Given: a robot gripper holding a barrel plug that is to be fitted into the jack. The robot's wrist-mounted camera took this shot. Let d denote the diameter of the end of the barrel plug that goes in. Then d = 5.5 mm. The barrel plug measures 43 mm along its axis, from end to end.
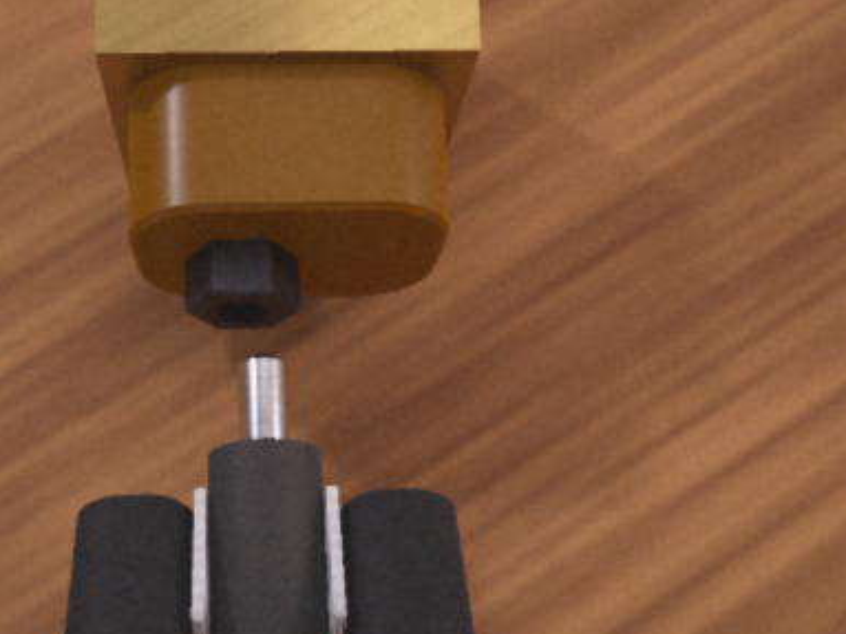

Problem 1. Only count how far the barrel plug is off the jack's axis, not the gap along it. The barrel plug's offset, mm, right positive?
2.0 mm
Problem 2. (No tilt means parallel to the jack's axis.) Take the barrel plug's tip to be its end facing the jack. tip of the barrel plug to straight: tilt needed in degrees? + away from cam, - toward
-5.7°
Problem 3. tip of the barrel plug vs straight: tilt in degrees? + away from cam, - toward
+5.7°
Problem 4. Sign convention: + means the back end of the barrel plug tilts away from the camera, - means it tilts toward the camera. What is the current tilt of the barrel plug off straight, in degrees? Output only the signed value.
-5.7
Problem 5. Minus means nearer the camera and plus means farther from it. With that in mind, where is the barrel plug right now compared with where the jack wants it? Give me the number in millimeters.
-4.6 mm
